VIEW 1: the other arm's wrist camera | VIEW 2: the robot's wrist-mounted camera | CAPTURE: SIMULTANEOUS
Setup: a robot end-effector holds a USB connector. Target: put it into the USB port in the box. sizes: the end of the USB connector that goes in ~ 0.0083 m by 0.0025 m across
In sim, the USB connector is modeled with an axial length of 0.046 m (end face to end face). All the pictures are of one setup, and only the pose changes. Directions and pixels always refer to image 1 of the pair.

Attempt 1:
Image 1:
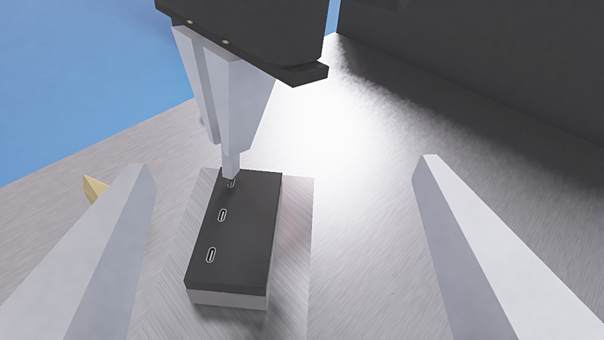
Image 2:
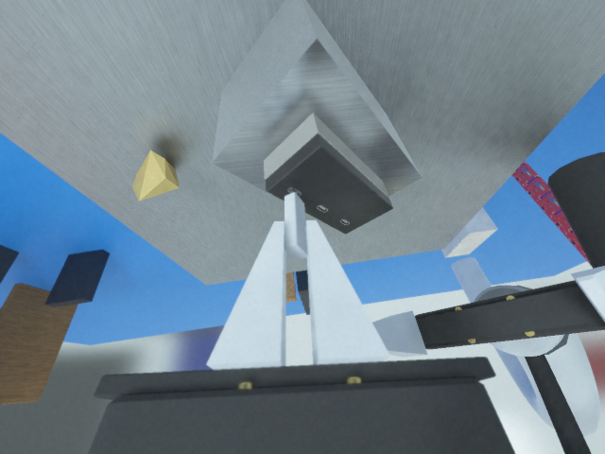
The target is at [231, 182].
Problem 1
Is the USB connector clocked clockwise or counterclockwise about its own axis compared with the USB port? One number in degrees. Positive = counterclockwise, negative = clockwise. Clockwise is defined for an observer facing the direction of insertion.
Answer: -15
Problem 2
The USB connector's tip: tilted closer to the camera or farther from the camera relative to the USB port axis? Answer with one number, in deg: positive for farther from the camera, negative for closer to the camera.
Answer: -7
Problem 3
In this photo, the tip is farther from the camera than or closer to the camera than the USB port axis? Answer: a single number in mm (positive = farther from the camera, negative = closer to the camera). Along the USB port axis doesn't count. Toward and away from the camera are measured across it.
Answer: 0
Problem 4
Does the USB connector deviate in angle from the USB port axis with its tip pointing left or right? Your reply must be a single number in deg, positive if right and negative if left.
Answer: -4
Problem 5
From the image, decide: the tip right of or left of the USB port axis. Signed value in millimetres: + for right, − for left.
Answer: 0
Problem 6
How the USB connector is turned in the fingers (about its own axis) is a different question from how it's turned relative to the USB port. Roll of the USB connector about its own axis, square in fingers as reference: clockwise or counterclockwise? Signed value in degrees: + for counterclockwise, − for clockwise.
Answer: 30
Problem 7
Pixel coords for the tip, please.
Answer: [231, 181]
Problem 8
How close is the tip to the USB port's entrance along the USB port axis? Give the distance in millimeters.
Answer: 1 mm

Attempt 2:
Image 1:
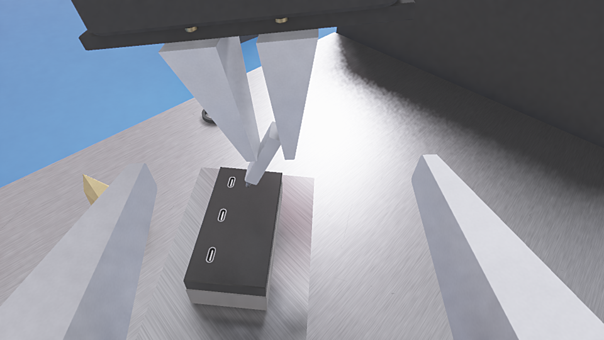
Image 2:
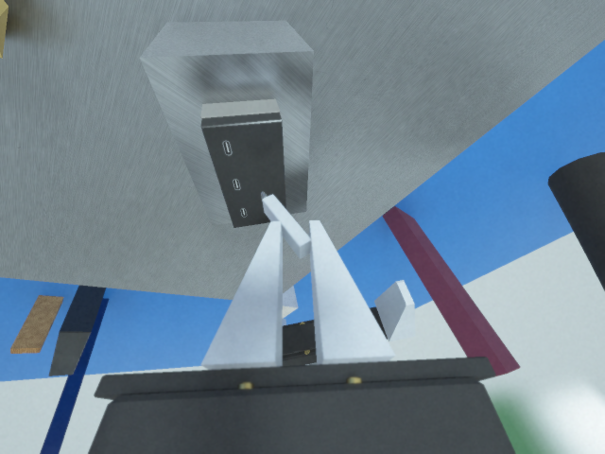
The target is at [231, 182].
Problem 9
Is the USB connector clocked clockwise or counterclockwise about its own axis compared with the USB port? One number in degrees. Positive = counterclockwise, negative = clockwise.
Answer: 1
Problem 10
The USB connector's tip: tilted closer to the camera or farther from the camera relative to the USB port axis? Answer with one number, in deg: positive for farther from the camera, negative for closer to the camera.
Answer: 8
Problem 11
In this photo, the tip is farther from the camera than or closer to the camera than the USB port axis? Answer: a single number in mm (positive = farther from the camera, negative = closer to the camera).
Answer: -24
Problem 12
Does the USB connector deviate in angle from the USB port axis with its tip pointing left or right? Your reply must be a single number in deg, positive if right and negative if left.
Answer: -20
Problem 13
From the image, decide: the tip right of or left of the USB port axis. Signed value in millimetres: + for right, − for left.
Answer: 11
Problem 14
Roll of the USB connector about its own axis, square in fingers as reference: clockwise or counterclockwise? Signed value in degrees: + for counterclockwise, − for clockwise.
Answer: -1
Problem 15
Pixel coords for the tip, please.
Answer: [248, 182]
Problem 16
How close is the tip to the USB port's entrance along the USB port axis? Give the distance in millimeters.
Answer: 25 mm

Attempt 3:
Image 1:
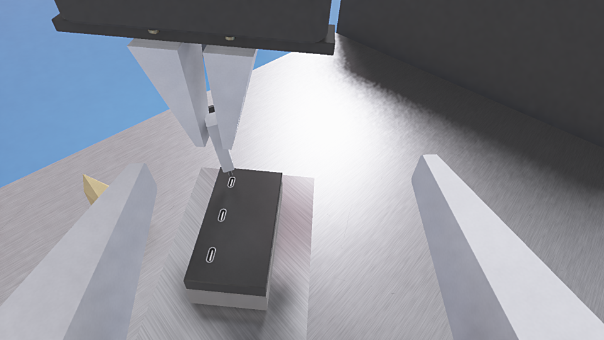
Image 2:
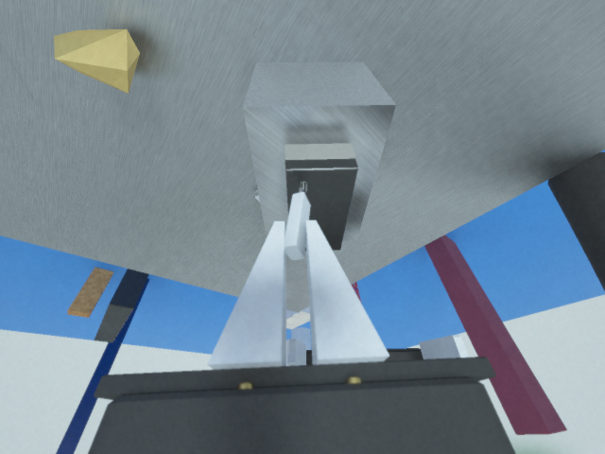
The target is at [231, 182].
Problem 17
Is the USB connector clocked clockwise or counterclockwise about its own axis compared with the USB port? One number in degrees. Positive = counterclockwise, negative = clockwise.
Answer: 22
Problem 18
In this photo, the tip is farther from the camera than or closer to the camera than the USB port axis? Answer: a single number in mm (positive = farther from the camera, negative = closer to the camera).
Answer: 2
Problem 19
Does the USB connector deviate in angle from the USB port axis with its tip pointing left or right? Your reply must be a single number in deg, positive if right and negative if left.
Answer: 8
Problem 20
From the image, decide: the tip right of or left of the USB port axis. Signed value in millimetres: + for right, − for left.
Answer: 0
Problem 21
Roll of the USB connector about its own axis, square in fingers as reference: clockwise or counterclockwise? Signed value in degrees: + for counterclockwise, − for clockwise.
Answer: 22
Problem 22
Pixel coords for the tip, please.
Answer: [230, 172]
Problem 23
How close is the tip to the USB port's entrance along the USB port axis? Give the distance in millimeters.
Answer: 7 mm

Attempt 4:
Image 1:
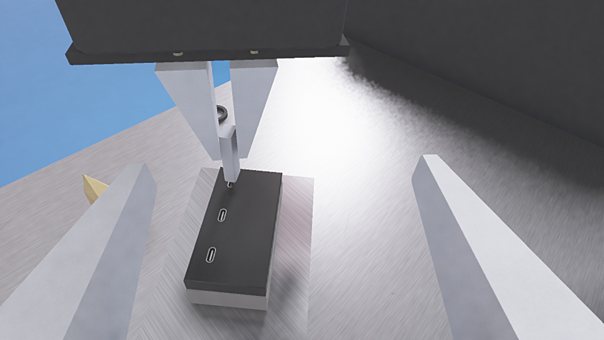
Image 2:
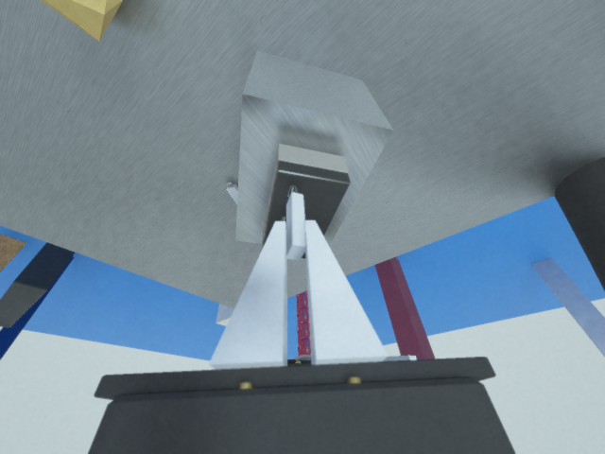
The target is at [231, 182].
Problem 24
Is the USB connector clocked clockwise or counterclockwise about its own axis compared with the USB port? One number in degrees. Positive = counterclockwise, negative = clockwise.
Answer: -5
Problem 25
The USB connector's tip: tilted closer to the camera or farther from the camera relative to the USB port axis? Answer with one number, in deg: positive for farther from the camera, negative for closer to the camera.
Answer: 0
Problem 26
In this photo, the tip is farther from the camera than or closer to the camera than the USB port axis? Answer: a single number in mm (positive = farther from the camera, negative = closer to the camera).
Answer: -1
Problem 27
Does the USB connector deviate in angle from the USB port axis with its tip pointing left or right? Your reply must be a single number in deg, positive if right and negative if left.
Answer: 0
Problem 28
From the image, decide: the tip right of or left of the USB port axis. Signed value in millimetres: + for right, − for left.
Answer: 1
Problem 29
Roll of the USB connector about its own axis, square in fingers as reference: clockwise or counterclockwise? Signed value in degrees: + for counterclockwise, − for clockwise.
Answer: -19
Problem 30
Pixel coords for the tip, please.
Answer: [233, 182]
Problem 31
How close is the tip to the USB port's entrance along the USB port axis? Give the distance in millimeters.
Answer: 0 mm

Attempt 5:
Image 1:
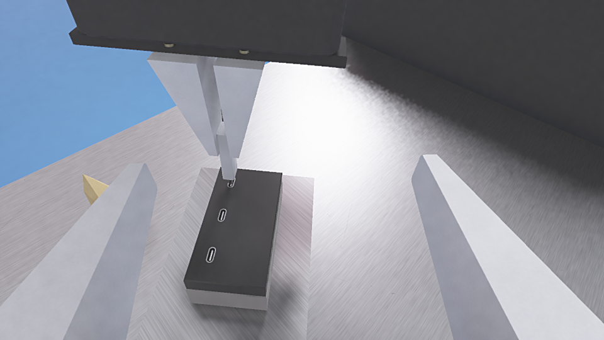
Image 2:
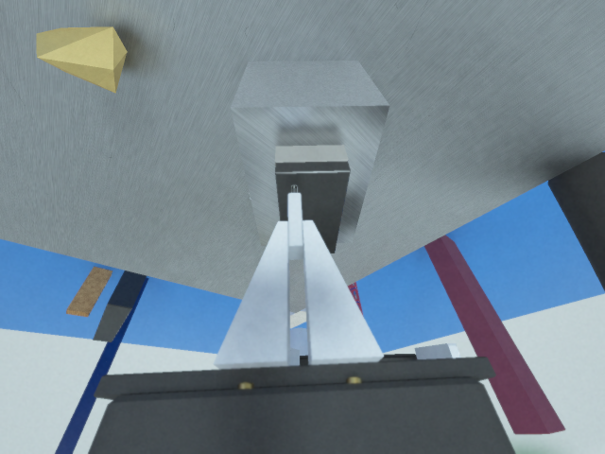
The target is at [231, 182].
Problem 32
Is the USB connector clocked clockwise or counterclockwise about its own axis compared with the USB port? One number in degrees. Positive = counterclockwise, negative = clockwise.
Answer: 0
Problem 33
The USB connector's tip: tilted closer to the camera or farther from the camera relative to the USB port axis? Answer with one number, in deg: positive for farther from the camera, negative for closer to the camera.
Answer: 0
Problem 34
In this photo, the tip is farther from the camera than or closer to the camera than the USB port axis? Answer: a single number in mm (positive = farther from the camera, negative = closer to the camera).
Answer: 0
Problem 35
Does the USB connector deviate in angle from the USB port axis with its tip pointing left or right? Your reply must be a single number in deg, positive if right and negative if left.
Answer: 0
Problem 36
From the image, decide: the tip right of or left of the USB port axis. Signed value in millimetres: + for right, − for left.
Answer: 0
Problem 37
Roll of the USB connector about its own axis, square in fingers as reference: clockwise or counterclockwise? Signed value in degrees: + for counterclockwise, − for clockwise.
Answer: 0
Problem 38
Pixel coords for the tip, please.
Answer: [231, 180]
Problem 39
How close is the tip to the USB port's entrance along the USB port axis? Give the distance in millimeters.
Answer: 2 mm
